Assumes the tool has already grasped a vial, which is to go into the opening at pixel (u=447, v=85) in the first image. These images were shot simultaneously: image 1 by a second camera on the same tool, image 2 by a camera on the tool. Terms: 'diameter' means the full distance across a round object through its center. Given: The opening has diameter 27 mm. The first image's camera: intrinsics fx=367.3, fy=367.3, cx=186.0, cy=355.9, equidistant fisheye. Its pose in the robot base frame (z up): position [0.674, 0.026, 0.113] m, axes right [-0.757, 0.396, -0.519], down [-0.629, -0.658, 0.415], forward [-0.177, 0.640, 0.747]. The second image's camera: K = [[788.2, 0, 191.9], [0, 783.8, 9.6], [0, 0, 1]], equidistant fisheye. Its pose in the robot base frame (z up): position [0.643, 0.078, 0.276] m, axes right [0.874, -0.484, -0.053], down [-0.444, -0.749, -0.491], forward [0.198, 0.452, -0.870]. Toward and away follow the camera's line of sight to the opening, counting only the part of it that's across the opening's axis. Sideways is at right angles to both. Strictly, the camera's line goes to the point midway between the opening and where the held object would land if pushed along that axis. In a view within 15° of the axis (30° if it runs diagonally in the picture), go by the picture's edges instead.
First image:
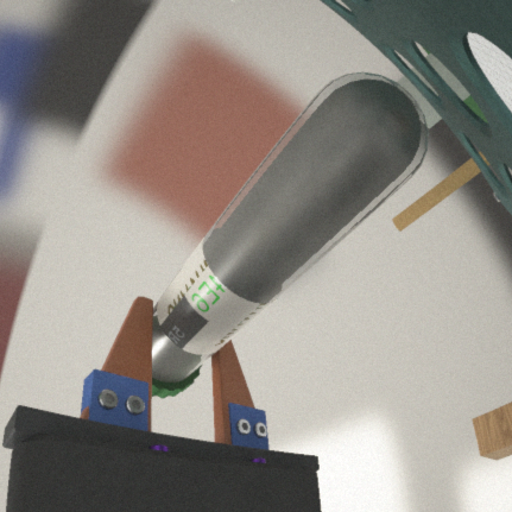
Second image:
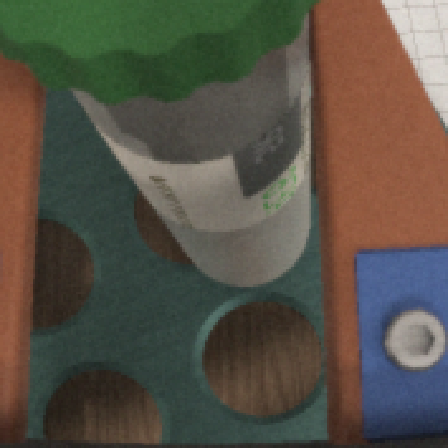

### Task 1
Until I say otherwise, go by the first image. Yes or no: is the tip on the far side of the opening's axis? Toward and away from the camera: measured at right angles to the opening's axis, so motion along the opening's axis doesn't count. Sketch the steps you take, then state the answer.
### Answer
The first image: tip at (406, 91), opening at (447, 85)
The second image: tip at (249, 237), opening at (190, 207)
Let g be the gap along the axis, d the offset away from the first image's camera, and s the offset downward in the first image
s ≈ -4.8 mm
In the first image it looks 7.7 mm out along the axis: 0.98 g + 0.17 d = 7.7
In the second image it looks -9.2 mm out along the axis: 0.26 g + 0.87 d - 0.41 s = -9.2
Solving: g = 10.6 mm, d = -16.0 mm
=> no
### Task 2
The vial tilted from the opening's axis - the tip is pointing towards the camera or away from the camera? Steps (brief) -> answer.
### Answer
If it were straight, the vial would be seen about 85° from end-on
It's seen about 88° from end-on
Its rear end leans 88 - 85 = 3° away from the camera, so its tip points towards the camera
=> towards
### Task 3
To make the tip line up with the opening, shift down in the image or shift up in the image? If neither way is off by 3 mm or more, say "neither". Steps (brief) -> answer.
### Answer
Tip at (406, 91), opening at (447, 85)
Gap along the axis ≈ 10.7 mm
Pushed straight in, it lands at (441, 61)
Its miss has a component of 22.8 px up in the image
Scale that way ≈ 4.73 px/mm
Offset = 22.8 / 4.73 = 4.8 mm
=> down
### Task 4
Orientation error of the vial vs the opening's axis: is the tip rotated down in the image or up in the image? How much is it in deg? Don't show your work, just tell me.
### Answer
up, 4 degrees
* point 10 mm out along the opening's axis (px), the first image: (420, 109)
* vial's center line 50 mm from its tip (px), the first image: (269, 236)
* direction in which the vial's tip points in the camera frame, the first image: [0.44, -0.43, -0.79]
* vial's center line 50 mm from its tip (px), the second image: (227, 168)
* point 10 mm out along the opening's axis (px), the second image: (187, 195)
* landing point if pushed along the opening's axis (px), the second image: (248, 247)
